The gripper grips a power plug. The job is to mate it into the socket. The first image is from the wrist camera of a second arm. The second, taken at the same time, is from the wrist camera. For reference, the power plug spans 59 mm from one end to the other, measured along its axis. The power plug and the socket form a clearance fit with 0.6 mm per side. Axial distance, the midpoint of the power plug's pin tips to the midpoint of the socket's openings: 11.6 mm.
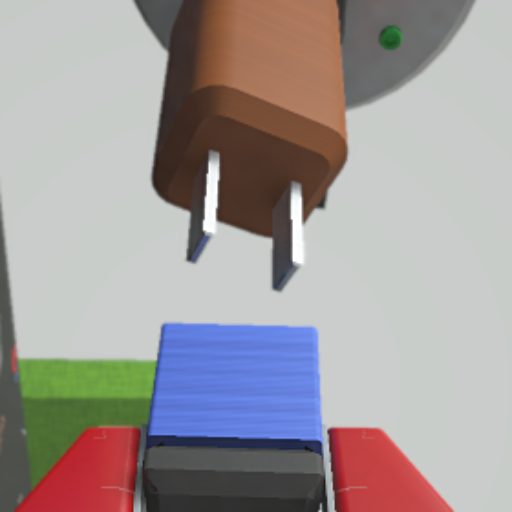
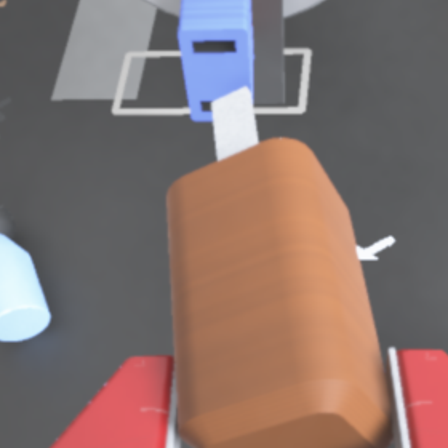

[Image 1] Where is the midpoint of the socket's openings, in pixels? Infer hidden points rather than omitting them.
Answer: (239, 356)

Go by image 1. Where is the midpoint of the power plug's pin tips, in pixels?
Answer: (244, 264)

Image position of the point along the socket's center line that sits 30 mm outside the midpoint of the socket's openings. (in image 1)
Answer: (245, 214)

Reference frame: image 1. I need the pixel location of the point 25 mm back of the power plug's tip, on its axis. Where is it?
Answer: (248, 143)

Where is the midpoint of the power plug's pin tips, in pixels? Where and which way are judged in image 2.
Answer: (248, 122)

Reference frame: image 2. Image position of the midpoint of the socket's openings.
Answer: (217, 77)

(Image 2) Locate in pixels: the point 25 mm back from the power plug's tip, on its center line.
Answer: (265, 239)

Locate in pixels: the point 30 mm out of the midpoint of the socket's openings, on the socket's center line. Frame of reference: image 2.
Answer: (211, 207)

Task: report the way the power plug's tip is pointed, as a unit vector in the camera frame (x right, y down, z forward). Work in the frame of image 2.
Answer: [-0.13, -0.84, 0.52]

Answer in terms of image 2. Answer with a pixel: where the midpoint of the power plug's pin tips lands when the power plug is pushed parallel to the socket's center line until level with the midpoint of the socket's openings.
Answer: (249, 75)

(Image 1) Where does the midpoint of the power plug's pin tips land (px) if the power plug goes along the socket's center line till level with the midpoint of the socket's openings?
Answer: (241, 325)

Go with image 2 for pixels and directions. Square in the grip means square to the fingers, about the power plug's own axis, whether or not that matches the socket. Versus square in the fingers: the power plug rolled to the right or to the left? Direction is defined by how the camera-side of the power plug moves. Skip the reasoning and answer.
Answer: Left

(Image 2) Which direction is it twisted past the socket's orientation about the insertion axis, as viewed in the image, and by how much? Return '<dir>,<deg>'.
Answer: counterclockwise,24

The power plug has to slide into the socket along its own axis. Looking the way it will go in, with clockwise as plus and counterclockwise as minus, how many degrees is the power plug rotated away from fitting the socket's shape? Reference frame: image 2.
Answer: -24°

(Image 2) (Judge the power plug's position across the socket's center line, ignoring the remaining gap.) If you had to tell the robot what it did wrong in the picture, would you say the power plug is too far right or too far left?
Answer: I'd say it's too far right.

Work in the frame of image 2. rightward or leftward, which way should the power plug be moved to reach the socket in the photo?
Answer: leftward

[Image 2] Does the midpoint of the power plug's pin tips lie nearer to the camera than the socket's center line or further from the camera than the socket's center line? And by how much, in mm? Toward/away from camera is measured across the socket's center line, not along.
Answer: 0.8 mm nearer

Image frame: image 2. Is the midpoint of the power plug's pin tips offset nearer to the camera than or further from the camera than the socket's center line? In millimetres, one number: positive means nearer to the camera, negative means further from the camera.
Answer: 0.8

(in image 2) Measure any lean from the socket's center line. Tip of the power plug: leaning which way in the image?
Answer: Left

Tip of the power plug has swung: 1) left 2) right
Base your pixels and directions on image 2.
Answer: 1

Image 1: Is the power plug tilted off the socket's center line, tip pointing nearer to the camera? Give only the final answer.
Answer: No
